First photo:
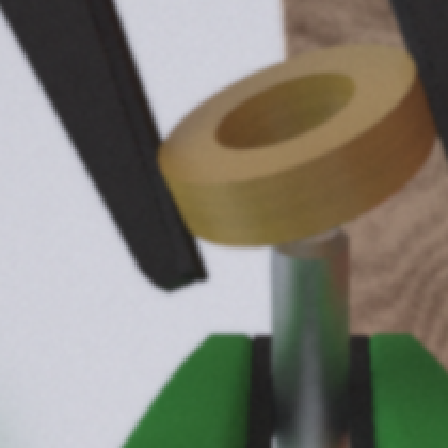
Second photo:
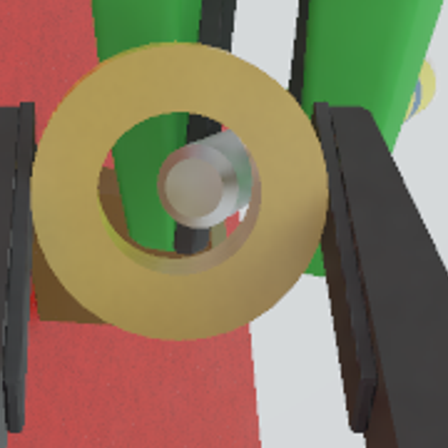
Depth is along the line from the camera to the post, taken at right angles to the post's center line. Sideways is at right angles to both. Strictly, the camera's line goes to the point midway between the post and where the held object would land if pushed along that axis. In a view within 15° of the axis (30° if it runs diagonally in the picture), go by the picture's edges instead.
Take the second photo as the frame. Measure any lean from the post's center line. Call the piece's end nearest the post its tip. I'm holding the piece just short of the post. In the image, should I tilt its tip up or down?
Down

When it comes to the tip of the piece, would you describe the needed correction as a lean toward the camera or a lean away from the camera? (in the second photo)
Toward

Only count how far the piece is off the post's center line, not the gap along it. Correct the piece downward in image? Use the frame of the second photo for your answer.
Yes

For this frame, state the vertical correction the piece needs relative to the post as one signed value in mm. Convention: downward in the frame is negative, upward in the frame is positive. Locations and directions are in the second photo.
-1 mm

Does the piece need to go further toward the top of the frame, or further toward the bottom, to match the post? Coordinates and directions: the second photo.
Further toward the bottom
